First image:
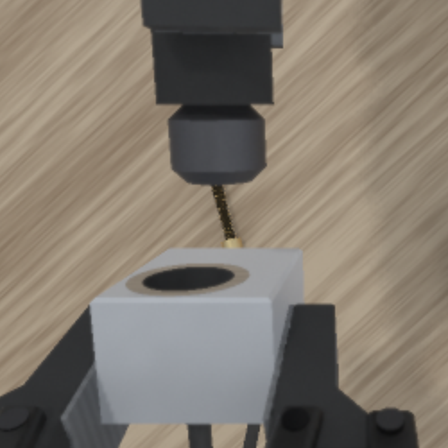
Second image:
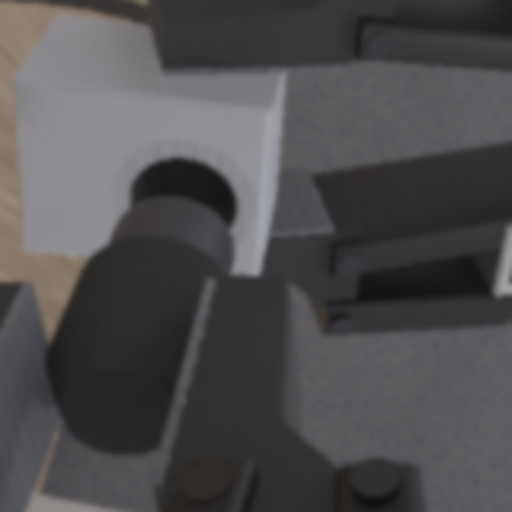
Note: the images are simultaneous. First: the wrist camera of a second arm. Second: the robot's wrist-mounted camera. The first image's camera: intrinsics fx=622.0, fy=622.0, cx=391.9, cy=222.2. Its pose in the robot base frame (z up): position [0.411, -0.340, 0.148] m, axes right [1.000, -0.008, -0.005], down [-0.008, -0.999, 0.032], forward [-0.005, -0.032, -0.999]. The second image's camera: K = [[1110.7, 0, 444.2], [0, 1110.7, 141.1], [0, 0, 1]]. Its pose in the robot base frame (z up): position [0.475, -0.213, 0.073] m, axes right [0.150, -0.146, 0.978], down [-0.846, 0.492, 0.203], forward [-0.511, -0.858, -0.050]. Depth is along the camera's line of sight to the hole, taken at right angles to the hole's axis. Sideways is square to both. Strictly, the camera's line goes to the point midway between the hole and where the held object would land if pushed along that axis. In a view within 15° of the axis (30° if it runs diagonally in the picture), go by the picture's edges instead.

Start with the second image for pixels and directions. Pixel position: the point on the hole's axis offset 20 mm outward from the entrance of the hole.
(157, 280)

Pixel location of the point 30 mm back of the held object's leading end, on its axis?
(128, 384)

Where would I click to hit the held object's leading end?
(177, 236)

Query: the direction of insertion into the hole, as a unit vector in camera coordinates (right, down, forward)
[-0.01, -0.51, 0.86]

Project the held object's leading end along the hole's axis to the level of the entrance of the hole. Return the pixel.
(201, 163)

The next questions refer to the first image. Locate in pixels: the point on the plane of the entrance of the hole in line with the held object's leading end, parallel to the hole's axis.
(225, 282)

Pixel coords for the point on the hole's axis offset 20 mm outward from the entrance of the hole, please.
(182, 177)

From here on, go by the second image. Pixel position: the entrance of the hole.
(183, 203)

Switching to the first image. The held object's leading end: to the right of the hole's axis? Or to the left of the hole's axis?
Right

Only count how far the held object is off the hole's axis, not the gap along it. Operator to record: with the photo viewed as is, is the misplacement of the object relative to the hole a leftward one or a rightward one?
Rightward

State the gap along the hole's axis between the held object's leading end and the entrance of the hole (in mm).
20 mm

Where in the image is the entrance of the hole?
(189, 278)

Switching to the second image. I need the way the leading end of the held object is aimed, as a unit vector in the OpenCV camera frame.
[-0.01, -0.51, 0.86]

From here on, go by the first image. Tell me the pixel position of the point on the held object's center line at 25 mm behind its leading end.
(213, 42)

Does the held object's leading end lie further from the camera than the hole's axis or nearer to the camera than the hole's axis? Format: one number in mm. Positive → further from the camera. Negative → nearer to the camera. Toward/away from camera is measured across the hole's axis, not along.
-5

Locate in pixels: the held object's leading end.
(220, 180)

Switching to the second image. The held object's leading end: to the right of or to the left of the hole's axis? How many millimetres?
Right, 1 mm
